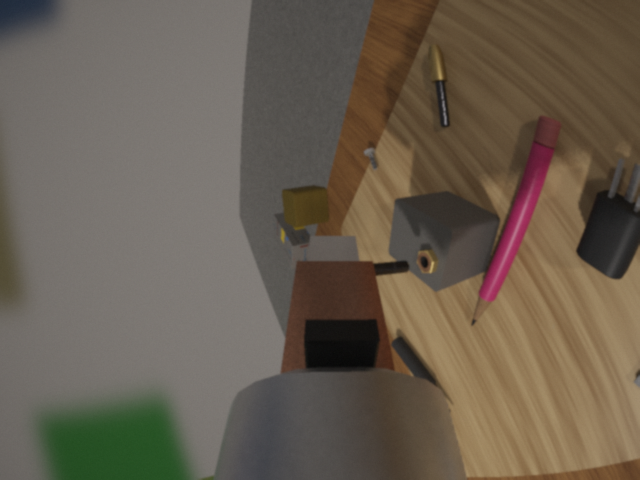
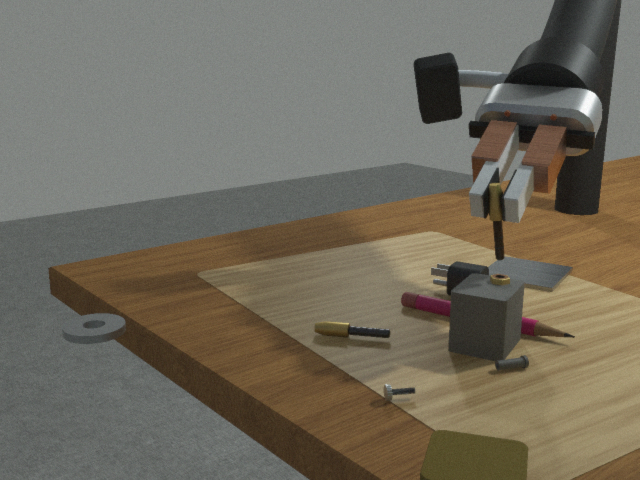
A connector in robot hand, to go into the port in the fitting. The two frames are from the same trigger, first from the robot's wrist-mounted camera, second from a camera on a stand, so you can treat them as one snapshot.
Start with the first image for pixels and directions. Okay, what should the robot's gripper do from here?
Swing the connector's rear end 9.0° toward the bottom of the picture, pivoting on its tip. Shift the connector 0.6 mm toward the bottom of the picture and 0.7 mm further from the camera. Then push it straight in.
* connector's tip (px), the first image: x=407, y=266
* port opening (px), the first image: x=424, y=262
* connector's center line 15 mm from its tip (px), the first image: x=382, y=268
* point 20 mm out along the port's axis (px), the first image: x=395, y=271
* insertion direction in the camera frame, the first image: [0.90, -0.19, 0.39]
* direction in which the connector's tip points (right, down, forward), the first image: [0.94, -0.05, 0.33]
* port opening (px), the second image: x=500, y=276
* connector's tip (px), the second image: x=500, y=259
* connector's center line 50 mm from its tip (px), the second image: x=495, y=190
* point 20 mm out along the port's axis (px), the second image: x=502, y=249
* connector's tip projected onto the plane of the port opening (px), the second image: x=499, y=276
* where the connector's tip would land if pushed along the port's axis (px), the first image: x=424, y=260
